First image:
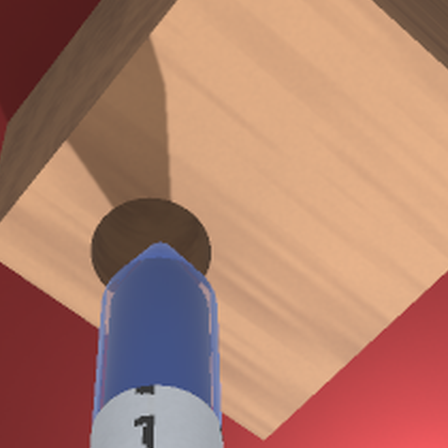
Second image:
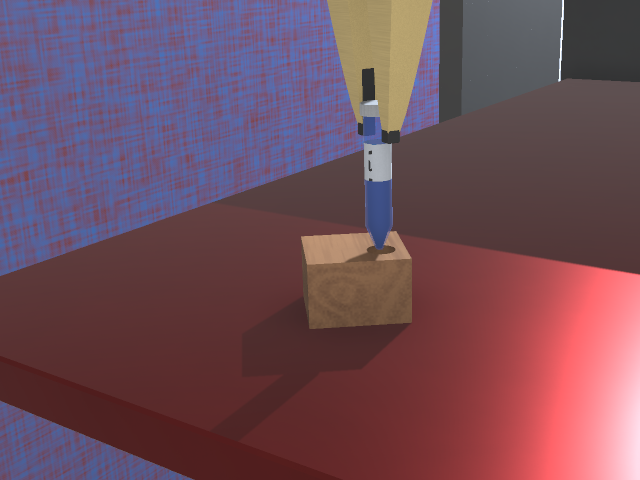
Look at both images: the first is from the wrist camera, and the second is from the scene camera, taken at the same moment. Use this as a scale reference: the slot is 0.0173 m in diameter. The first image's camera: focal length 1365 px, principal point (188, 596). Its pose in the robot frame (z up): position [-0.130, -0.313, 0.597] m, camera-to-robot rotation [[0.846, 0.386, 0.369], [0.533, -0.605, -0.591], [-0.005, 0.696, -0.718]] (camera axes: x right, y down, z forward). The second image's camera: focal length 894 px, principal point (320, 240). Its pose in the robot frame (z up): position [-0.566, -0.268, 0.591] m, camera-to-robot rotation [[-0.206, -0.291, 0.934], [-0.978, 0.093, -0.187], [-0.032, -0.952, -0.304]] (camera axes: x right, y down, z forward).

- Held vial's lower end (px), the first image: (160, 254)
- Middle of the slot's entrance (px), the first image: (150, 253)
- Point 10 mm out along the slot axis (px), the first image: (149, 291)
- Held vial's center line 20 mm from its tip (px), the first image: (158, 333)
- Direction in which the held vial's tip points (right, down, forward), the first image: [0.00, -0.70, 0.72]
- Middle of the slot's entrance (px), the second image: (381, 249)
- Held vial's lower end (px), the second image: (379, 248)
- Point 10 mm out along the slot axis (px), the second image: (380, 233)
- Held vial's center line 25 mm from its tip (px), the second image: (378, 208)
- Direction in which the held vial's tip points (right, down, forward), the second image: [0.04, 0.95, 0.30]
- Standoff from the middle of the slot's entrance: 0.2 mm
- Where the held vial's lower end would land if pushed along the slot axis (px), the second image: (379, 249)
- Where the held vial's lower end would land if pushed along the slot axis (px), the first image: (160, 254)

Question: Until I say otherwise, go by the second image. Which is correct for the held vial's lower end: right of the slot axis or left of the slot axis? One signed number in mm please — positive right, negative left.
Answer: -0.9

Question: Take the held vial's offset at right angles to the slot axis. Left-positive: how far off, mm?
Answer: 0.9 mm

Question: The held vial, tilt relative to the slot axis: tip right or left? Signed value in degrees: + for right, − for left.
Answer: 0

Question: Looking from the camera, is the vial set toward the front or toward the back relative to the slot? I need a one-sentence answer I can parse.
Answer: It is set toward the back.

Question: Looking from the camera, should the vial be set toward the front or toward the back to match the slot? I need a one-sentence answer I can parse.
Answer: It should be set toward the front.
